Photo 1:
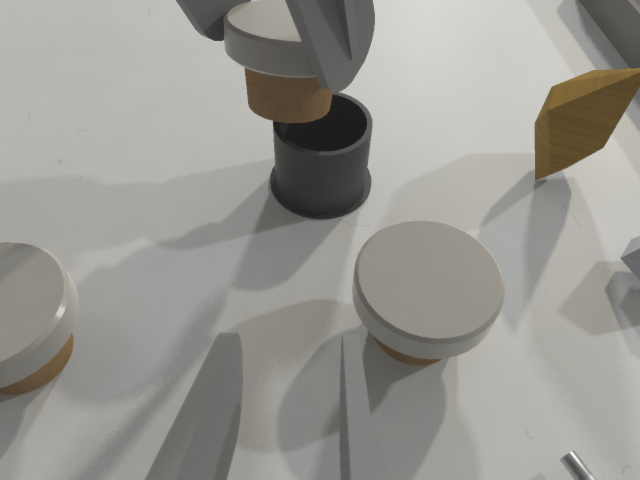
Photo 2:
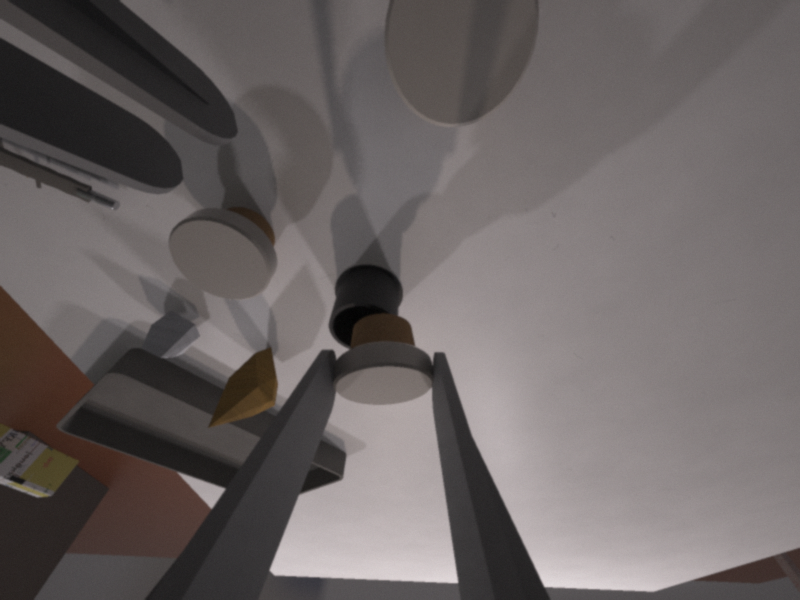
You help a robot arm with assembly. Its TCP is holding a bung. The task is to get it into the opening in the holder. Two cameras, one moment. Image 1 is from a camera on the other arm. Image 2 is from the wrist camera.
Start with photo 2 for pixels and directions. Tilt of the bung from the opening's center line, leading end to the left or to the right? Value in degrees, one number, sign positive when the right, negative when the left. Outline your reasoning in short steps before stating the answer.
Leading end at (382,330)
20 mm back along its center line: (383,375)
If it were straight, that would be at (379,368)
The difference has a component of 6.0 px to the right
At about 2.67 px/mm, that's 6.0 / 2.67 = 2.2 mm
Its rear end leans asin(2.2 / 20) = 6° that way, so its leading end points to the left
Final answer: -6
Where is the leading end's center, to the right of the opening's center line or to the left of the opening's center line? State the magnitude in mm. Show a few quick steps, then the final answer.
Leading end at (382,330), opening at (363,329)
Gap along the axis ≈ 5.2 mm
Pushed straight in, it lands at (383,322)
Its miss has a component of 19.2 px to the right
Scale that way ≈ 2.29 px/mm
Offset = 19.2 / 2.29 = 8.4 mm
Final answer: 8.4 mm right
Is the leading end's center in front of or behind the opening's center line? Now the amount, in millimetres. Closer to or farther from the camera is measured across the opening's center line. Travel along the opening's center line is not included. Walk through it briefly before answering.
Photo 2: leading end at (382,330), opening at (363,329)
Photo 1: leading end at (289,104), opening at (322,121)
Let g be the gap along the axis, d the offset away from photo 2's camera, and s the offset to the right in photo 2
s ≈ 8.4 mm
In photo 2 it looks -0.7 mm out along the axis: 0.71 g + 0.7 d - 0.03 s = -0.7
In photo 1 it looks -10.2 mm across the axis (right is positive): 0.64 d - 0.77 s = -10.2
Solving: g = 5.1 mm, d = -5.8 mm
Final answer: 5.8 mm in front
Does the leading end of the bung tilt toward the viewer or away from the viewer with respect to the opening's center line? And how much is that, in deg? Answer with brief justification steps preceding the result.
Leading end at (382,330)
20 mm back along its center line: (383,375)
If it were straight, that would be at (379,368)
The difference has a component of 6.9 px away from the viewer
At about 1.68 px/mm, that's 6.9 / 1.68 = 4.1 mm
Its rear end leans asin(4.1 / 20) = 12° that way, so its leading end points toward the viewer
Final answer: 12° toward
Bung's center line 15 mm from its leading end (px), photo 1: (291,54)
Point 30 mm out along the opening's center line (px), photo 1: (325,31)
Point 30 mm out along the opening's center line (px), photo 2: (353,386)
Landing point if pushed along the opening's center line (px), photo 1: (289,118)
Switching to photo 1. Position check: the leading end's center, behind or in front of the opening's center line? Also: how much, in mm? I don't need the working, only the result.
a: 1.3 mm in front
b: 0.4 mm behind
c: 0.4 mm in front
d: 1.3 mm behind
d
